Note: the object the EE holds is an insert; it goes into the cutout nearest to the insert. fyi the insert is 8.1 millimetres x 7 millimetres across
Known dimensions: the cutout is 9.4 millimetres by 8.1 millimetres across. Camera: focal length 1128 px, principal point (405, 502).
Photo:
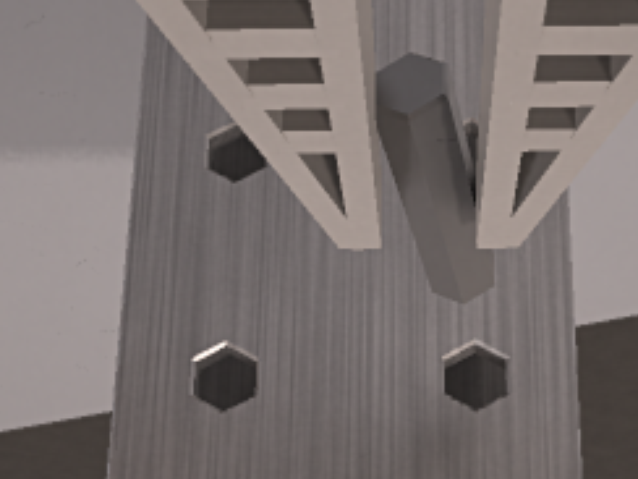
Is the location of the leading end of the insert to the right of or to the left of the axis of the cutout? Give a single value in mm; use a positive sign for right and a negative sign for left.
-2.3
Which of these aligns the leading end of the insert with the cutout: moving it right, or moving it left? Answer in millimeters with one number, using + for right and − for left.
2.3
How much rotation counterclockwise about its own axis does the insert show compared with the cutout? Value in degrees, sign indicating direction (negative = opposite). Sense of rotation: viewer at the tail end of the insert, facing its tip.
0
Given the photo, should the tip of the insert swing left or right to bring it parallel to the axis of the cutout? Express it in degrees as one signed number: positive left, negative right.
11
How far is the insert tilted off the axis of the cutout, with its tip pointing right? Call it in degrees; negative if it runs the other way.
11
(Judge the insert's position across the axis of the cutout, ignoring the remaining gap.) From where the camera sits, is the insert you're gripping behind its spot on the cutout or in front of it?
Behind
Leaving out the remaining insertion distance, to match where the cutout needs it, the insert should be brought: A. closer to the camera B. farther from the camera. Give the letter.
A
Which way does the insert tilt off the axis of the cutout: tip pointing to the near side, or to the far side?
Near side
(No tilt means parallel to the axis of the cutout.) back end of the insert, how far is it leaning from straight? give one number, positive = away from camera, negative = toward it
+5°
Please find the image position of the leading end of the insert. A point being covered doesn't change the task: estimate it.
(464, 276)
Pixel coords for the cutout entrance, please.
(475, 375)
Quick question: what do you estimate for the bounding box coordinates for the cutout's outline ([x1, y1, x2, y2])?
[444, 344, 507, 406]
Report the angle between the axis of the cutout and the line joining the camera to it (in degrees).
24°
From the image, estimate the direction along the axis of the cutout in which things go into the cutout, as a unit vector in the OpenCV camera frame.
[0.02, 0.30, 0.95]
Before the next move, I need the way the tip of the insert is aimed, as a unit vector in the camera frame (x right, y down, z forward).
[0.21, 0.39, 0.90]
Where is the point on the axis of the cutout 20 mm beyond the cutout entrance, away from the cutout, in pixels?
(482, 303)
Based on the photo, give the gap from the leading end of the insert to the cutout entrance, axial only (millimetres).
22.1 mm
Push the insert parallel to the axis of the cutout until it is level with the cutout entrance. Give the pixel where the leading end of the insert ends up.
(459, 359)
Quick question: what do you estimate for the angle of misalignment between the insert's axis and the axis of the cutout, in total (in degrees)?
12°
